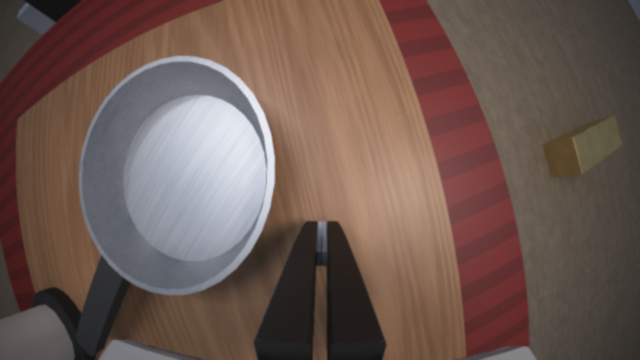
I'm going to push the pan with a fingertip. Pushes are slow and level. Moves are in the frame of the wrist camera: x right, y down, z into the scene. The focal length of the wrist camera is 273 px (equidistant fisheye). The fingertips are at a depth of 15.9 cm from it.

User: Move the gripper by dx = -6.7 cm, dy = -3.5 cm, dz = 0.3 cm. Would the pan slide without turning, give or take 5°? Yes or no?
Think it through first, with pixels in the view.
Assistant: The push goes from [322, 228] to [213, 168].
In the view, it goes mostly left.
The center of mass is at [171, 185]. Projected to the push's height, it's at [176, 185].
The push's line passes above the center of mass.
Pushing left, above the center of mass, turns it counterclockwise.
Answer: No

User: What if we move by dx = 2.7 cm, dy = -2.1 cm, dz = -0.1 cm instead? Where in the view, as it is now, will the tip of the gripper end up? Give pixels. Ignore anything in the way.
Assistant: [368, 192]

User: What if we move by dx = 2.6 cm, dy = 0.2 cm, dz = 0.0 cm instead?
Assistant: [365, 230]

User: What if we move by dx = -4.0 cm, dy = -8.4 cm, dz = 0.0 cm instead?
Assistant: [256, 89]

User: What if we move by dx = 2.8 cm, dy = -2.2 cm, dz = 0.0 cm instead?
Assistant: [369, 189]

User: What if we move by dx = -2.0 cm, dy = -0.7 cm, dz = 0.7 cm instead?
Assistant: [289, 214]
